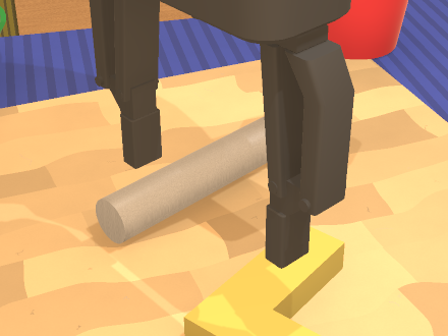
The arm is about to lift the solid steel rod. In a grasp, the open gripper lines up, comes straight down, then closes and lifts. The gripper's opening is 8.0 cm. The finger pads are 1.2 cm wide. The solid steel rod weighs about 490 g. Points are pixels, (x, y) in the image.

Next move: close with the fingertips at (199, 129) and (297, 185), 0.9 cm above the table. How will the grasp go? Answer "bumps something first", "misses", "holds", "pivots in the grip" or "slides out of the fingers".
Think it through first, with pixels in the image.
Way in: clear.
The fingers overlap it by 1.6 cm from their tips.
Width at the pads: 2.4 cm
Once gripped, the pads press on it head-on.
Weight: about 490 g
Center of mass: (209, 169), 2.7 cm horizontally from the middle of where it's gripped
The pads can hold that.
Answer: holds
